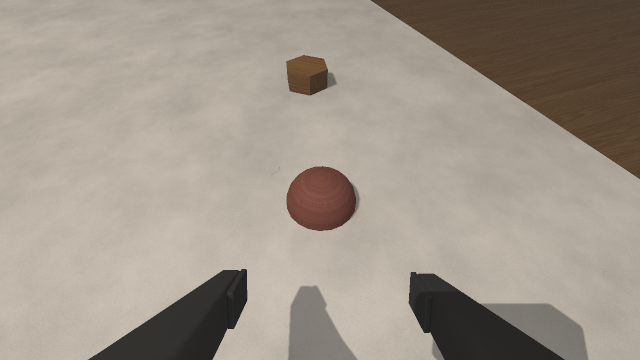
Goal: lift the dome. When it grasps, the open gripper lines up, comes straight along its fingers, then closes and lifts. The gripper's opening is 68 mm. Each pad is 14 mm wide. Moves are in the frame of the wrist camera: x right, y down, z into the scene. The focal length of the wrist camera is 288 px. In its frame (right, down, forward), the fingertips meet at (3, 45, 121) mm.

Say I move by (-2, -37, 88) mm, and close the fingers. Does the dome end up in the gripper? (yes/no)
yes
